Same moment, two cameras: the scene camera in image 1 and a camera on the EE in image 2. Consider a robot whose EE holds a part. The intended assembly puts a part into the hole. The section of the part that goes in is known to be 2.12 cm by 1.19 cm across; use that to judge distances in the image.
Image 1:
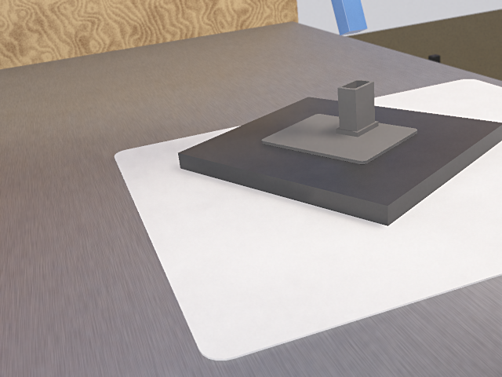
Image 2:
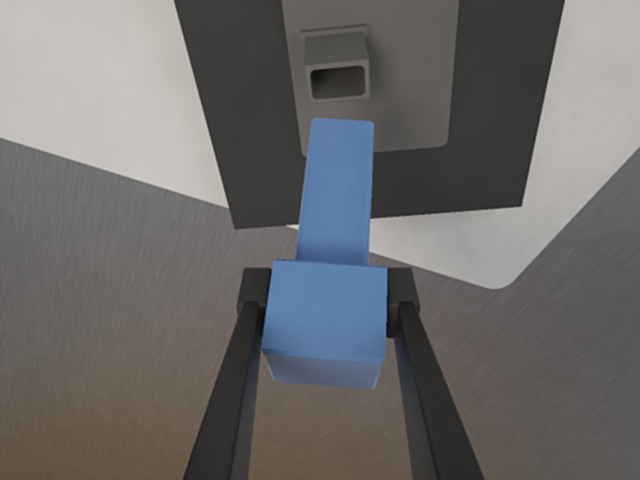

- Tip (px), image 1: (353, 32)
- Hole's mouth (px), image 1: (355, 84)
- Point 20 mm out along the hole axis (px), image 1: (354, 58)
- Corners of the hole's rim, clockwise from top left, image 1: (340, 87), (356, 80), (370, 81), (354, 88)
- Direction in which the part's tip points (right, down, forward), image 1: [0.26, 0.96, 0.07]
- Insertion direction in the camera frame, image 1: [0.11, 0.91, 0.39]
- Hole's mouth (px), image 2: (337, 82)
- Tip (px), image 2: (342, 131)
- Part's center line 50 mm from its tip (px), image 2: (331, 260)
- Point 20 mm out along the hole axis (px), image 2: (339, 104)
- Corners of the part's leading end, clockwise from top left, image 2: (311, 117), (374, 121), (371, 144), (312, 141)
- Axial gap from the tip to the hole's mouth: 40.4 mm
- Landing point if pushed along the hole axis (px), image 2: (337, 83)
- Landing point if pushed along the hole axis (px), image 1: (355, 84)
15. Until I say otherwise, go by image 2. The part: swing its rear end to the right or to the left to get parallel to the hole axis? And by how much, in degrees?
Right, 7 deg
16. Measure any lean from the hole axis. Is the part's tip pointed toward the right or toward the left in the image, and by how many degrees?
Toward the right, 7°
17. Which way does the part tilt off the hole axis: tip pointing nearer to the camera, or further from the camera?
Nearer
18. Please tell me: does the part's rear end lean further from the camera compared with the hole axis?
Yes
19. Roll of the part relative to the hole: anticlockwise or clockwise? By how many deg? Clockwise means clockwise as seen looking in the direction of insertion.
Clockwise, 5 deg
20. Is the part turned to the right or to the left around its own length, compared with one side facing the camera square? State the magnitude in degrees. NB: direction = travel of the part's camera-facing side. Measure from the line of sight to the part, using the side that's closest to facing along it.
Left, 1 deg
